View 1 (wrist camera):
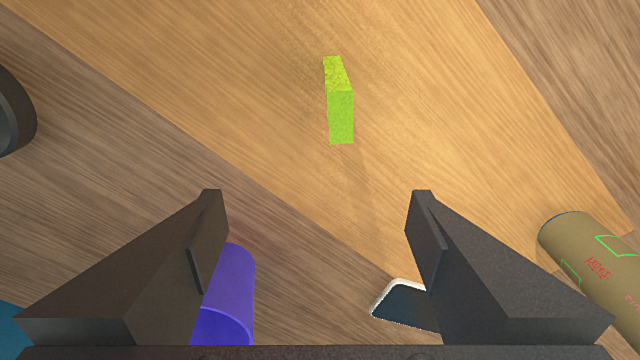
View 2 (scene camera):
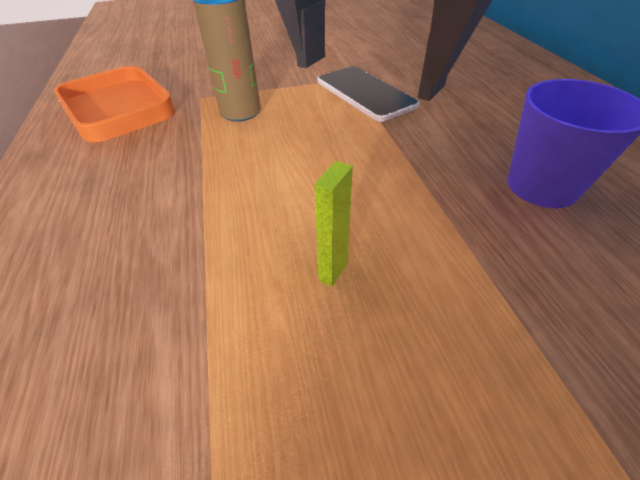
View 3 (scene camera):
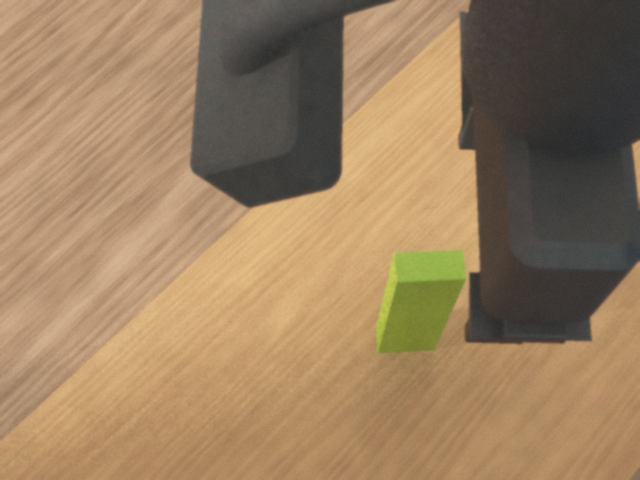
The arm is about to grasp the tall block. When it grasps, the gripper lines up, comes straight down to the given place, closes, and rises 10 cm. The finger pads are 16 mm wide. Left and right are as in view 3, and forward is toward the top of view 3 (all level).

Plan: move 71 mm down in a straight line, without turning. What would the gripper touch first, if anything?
Nothing
